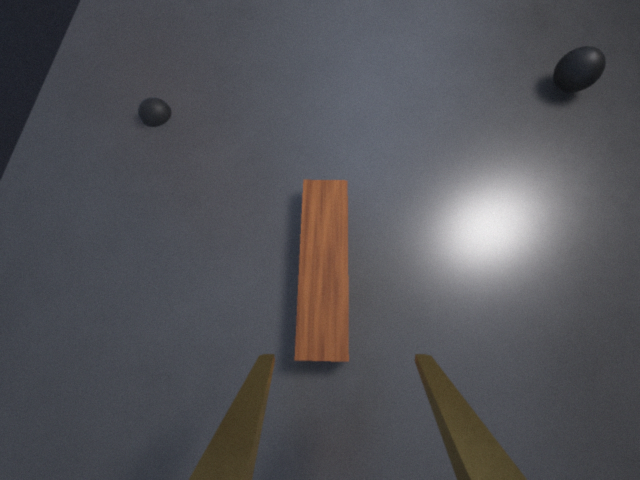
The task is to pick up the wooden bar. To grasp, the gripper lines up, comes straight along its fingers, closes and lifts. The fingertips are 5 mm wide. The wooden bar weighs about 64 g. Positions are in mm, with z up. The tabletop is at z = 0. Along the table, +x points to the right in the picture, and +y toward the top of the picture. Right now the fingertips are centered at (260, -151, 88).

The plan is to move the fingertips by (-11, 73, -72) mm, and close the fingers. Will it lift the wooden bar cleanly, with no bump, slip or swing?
Yes

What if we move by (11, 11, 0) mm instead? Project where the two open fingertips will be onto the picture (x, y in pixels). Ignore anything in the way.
(296, 334) and (433, 334)

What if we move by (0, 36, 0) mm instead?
(278, 285) and (407, 285)

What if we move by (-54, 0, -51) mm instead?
(205, 355) and (311, 355)
